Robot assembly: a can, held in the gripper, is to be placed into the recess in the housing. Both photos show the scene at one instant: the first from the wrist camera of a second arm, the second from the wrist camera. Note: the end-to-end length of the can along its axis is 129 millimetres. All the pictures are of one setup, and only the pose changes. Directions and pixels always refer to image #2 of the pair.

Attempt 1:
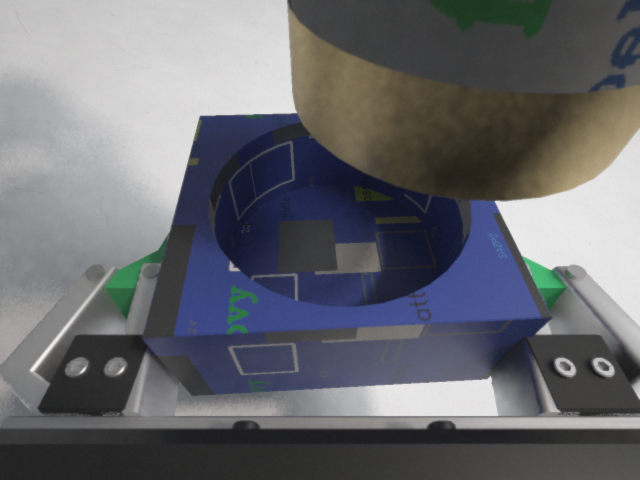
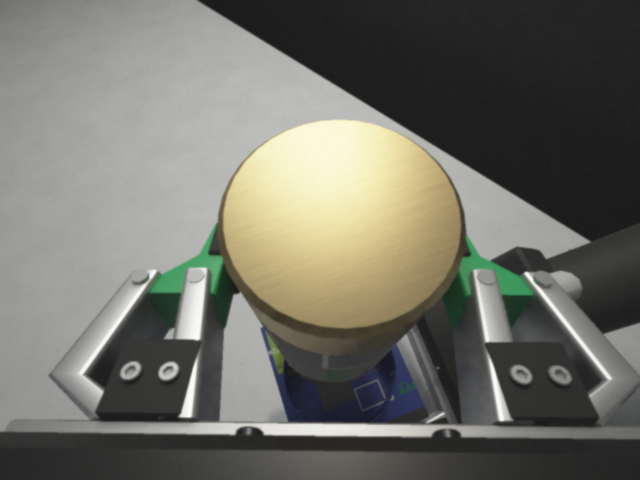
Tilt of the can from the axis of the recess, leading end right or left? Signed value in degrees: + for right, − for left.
0
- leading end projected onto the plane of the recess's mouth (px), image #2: (330, 335)

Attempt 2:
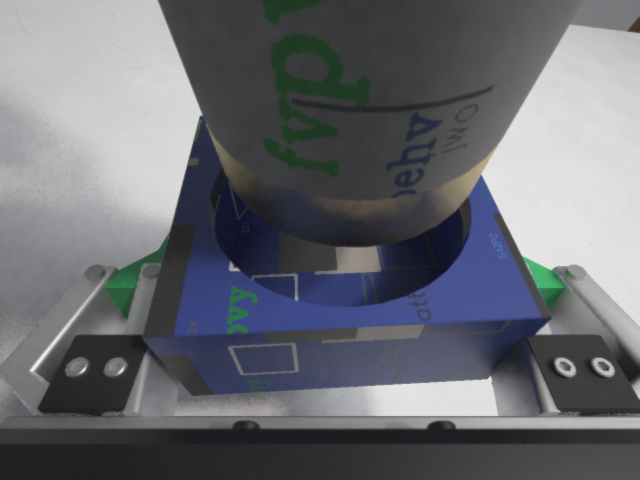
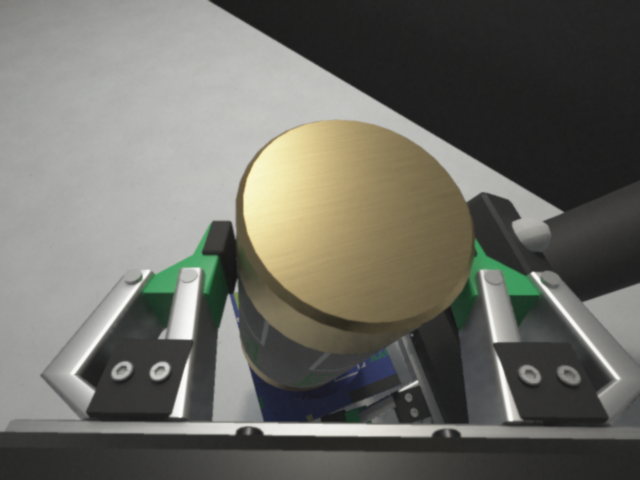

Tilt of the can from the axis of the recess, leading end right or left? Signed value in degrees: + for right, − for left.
-11
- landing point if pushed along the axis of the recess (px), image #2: (299, 335)

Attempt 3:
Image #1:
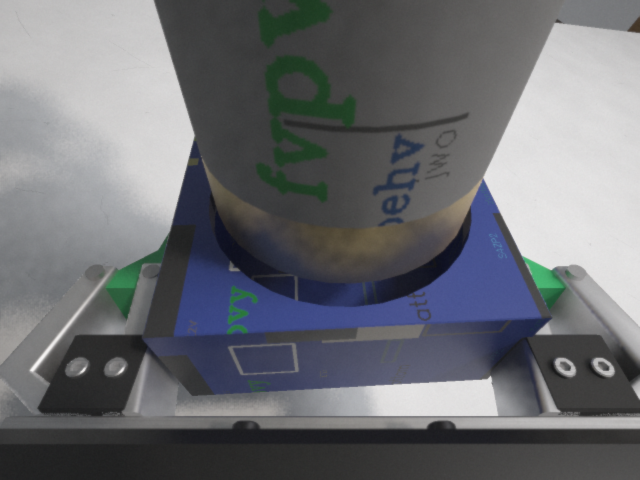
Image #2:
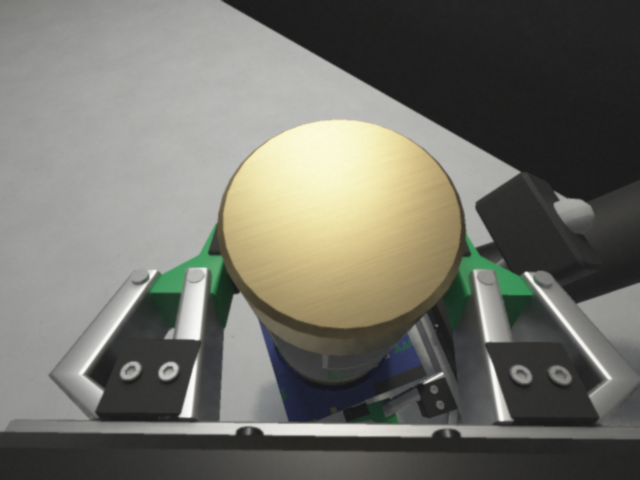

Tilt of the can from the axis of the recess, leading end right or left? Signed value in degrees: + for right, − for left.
0
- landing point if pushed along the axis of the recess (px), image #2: (331, 326)

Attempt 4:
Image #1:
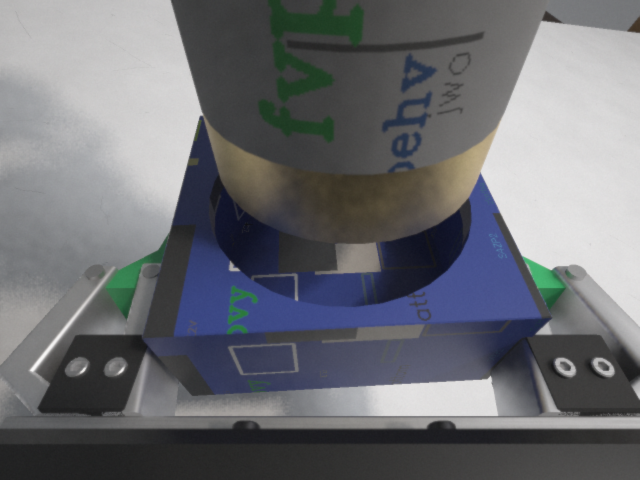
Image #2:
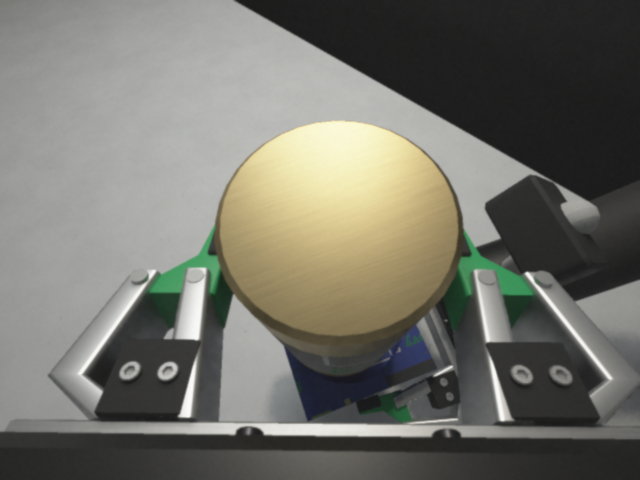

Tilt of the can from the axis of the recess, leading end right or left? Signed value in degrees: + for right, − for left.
+1
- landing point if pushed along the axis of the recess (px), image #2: (337, 321)

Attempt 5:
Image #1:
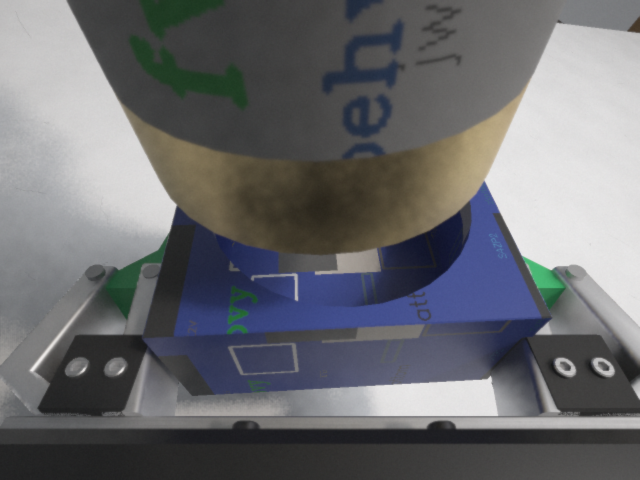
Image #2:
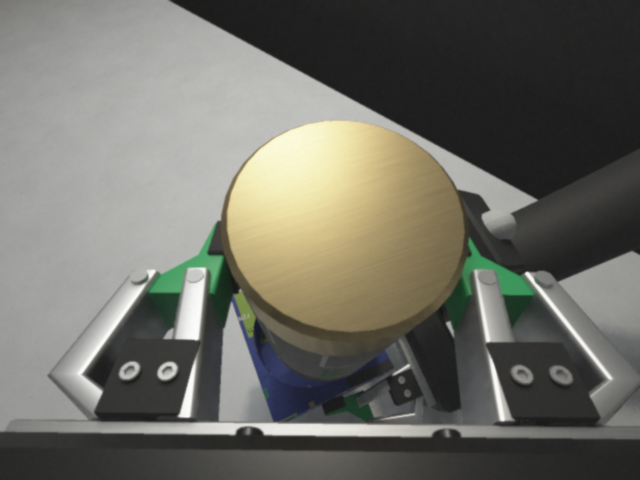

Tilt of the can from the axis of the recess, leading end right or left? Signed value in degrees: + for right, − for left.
-3
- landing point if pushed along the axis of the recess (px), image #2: (324, 331)

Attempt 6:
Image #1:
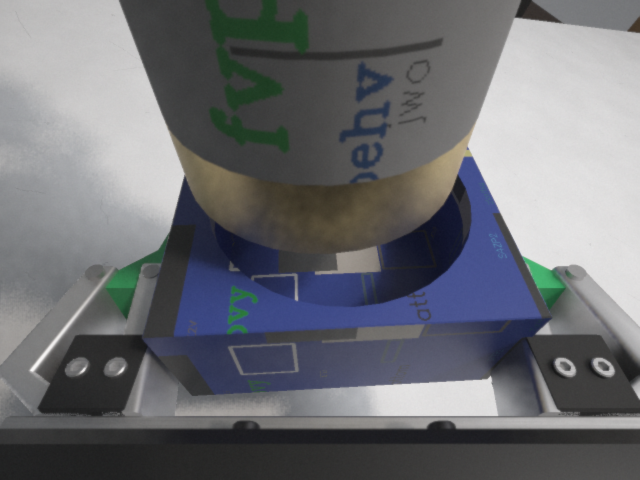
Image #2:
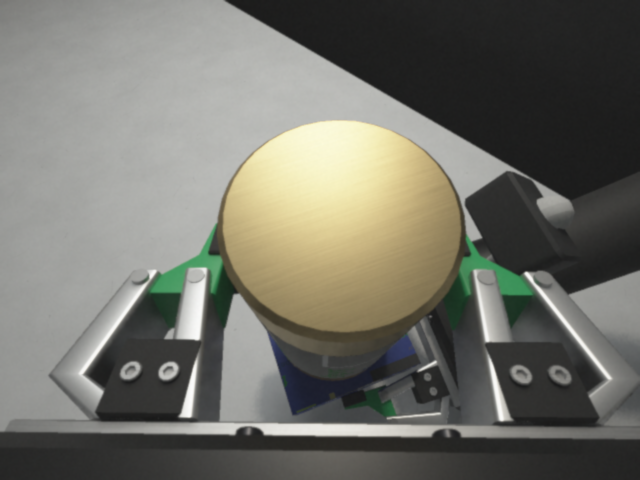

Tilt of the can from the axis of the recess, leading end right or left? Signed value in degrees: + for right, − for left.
0
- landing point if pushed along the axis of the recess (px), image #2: (331, 325)
